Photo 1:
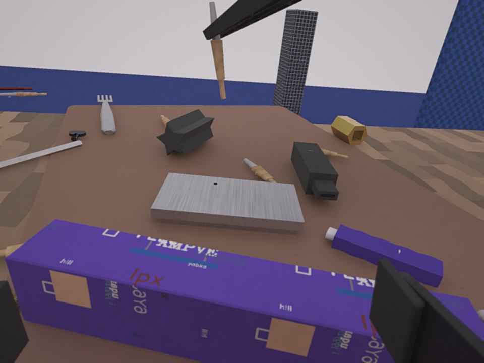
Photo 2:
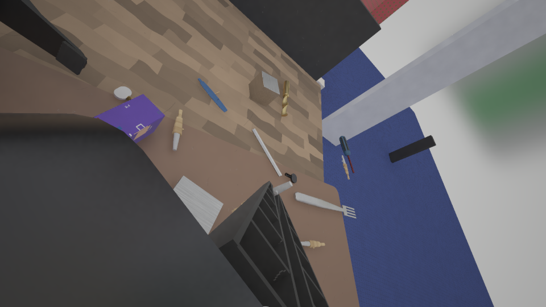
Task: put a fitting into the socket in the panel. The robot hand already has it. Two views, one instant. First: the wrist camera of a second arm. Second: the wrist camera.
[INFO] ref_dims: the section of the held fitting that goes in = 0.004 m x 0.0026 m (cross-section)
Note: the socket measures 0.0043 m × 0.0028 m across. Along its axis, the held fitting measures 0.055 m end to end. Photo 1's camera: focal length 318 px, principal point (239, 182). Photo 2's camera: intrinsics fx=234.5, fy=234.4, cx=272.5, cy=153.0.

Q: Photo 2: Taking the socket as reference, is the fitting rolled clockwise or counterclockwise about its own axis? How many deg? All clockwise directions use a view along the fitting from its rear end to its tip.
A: Can't tell exactly from this view: probably between 54° clockwise and 0°. I'd look again from closer, or from another side.
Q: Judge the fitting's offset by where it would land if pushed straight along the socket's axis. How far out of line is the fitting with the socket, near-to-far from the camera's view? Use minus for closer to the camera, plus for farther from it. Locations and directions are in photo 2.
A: -1.7 mm
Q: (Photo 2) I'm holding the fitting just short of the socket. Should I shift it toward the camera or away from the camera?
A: I should shift it away from the camera.
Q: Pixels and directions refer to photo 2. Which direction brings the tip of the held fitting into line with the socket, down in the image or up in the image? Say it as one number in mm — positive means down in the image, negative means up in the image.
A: -0.3
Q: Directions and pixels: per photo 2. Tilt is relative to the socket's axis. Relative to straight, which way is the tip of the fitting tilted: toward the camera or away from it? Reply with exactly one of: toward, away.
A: toward
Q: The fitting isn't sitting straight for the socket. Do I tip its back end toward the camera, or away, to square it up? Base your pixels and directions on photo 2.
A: Toward
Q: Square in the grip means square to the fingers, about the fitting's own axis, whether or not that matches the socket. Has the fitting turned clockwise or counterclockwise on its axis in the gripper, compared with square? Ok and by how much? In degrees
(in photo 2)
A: Hard to tell from this view: somewhere between 23° clockwise and 31° counterclockwise. I'd look again from closer, or from another side.
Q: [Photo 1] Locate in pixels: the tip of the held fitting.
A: (223, 98)
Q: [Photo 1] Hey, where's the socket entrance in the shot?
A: (215, 183)
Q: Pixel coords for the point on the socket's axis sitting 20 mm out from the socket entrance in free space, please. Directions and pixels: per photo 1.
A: (217, 158)
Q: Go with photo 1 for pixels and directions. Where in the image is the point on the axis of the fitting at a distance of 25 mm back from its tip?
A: (218, 56)
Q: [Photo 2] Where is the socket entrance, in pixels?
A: (198, 228)
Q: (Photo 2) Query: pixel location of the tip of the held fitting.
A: (233, 212)
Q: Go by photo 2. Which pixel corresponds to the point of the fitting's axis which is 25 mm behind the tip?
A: (257, 200)
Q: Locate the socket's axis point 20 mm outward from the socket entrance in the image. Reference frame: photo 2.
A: (209, 223)
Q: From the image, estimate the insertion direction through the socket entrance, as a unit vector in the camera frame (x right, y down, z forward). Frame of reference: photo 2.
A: [-0.65, 0.42, 0.63]
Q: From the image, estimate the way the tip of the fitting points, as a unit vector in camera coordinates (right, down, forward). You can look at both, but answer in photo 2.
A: [-0.78, 0.46, 0.43]
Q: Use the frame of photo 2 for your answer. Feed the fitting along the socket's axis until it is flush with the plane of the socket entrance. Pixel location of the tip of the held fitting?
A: (197, 229)
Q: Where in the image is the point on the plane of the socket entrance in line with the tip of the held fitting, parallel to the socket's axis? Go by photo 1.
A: (217, 184)
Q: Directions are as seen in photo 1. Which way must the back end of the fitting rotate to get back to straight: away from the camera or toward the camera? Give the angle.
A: Toward the camera, 8°
